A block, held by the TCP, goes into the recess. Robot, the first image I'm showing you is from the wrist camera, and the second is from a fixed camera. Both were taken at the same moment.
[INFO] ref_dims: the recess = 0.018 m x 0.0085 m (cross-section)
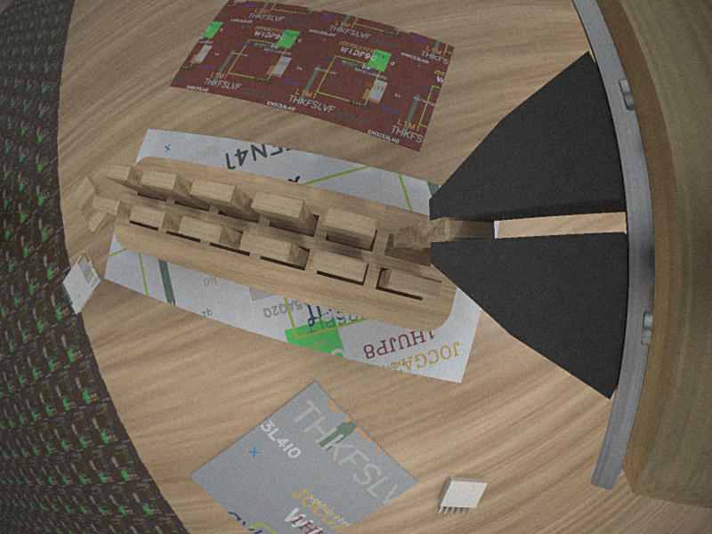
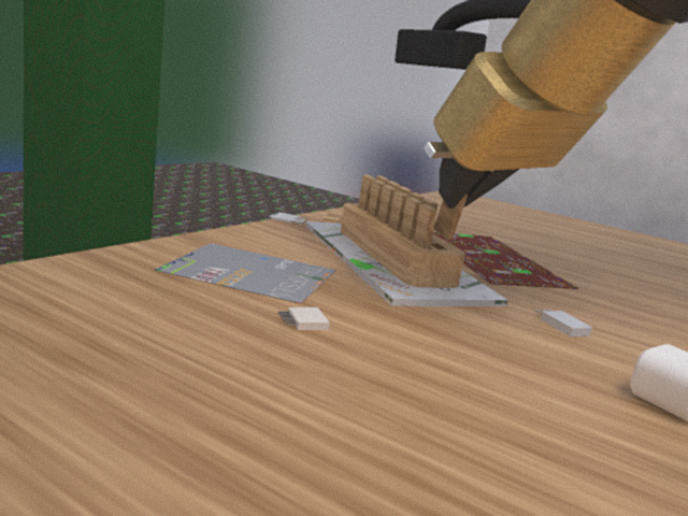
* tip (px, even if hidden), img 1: (413, 239)
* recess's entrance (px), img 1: (409, 250)
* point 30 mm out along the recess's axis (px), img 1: (427, 239)
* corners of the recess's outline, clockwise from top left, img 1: (389, 233), (435, 245), (430, 267), (383, 255)
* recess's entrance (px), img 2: (437, 246)
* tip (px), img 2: (442, 234)
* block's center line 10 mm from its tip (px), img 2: (446, 222)
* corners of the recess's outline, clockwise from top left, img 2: (426, 242), (437, 242), (448, 250), (438, 249)
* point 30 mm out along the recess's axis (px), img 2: (445, 205)
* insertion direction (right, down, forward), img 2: [-0.14, 0.95, 0.27]
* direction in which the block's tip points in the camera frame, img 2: [-0.21, 0.85, 0.48]
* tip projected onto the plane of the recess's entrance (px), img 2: (440, 245)
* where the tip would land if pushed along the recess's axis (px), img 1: (409, 242)
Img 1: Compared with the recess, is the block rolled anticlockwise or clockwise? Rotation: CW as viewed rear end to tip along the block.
anticlockwise
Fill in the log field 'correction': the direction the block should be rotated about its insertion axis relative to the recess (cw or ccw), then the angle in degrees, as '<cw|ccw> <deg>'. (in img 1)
cw 15.6
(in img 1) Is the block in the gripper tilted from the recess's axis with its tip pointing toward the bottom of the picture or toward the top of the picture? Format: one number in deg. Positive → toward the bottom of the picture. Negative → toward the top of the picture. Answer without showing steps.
-3.4
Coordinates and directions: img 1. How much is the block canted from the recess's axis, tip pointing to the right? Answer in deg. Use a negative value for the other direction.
-13.9
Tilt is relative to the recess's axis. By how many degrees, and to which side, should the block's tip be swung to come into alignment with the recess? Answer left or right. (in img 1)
13.9 degrees, right
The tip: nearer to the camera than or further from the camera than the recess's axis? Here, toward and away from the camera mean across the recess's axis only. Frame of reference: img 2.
further
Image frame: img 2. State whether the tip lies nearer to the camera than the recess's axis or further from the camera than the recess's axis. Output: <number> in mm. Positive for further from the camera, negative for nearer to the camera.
2
